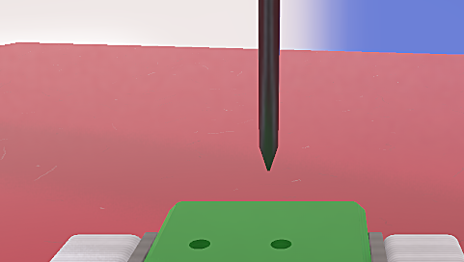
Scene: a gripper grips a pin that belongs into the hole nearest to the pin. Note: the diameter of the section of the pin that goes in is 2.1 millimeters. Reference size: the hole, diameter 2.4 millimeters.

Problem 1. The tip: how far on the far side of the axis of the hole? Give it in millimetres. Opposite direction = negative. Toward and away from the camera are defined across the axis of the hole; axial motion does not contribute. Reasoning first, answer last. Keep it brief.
Tip at [268, 170], hole at [281, 244]
Gap along the axis ≈ 8.6 mm
Pushed straight in, it lands at [271, 240]
Its miss has a component of 4.3 px away from the camera
Scale that way ≈ 3.98 px/mm
Offset = 4.3 / 3.98 = 1.1 mm
Final answer: 1.1
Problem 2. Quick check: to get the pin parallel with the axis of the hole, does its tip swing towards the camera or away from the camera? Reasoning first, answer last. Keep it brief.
If it were straight, the pin would be seen about 69° from end-on
It's seen about 58° from end-on
Its back end leans 69 - 58 = 11° towards the camera, so its tip points away from the camera
Final answer: towards
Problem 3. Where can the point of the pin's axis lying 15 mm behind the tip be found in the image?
[268, 37]
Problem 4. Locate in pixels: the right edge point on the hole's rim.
[291, 243]
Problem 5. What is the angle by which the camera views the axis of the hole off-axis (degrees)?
63 degrees
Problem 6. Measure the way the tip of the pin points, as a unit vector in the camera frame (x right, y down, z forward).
[-0.05, 0.80, 0.60]
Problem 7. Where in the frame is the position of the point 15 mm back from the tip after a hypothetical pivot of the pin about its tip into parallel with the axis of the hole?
[262, 29]
